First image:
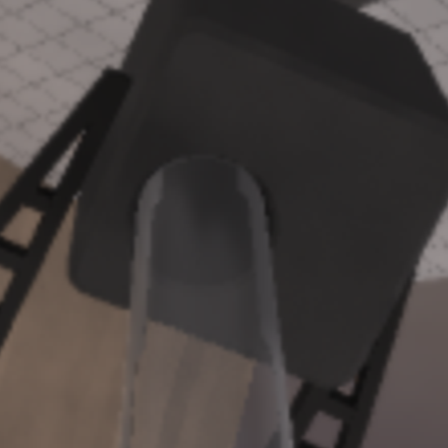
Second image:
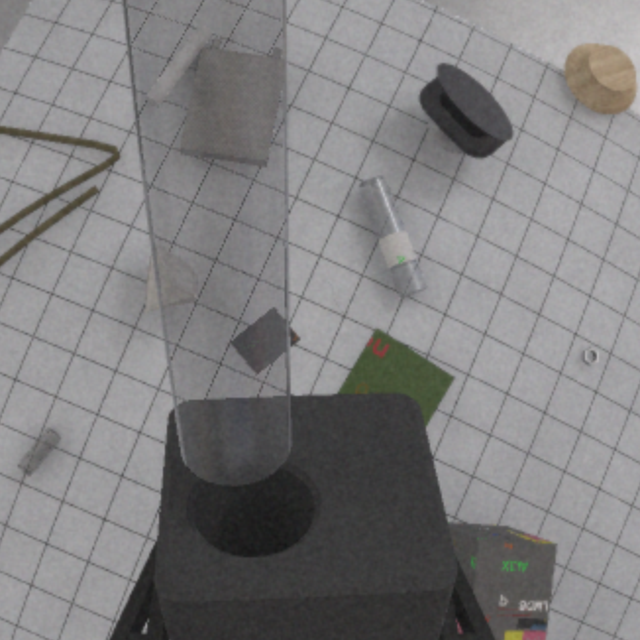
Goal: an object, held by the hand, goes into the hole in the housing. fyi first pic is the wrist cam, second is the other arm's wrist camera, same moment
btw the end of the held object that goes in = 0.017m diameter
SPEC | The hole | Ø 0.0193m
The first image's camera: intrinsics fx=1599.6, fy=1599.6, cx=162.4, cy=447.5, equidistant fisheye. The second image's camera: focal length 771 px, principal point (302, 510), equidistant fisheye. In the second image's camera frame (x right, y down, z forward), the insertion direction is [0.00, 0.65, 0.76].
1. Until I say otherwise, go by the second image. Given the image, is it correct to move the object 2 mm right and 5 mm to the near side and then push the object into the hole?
Yes. It's already straight, so go ahead.

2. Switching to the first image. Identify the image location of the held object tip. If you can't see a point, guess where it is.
(201, 211)

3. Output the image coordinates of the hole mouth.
(202, 226)

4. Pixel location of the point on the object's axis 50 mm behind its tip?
(204, 382)

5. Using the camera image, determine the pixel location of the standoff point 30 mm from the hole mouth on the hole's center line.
(205, 315)

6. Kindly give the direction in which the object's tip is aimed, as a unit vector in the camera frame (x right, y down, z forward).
[0.01, -0.49, 0.87]

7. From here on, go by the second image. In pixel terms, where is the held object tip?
(236, 449)

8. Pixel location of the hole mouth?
(253, 504)

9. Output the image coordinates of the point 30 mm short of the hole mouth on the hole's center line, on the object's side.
(244, 351)

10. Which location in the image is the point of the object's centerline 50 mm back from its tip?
(212, 139)

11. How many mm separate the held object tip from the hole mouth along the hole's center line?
8 mm

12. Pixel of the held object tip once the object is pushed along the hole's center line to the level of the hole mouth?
(239, 483)

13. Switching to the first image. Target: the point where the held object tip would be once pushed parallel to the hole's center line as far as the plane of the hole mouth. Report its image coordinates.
(200, 192)

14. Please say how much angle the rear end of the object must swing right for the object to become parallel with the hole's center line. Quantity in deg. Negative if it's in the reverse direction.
0
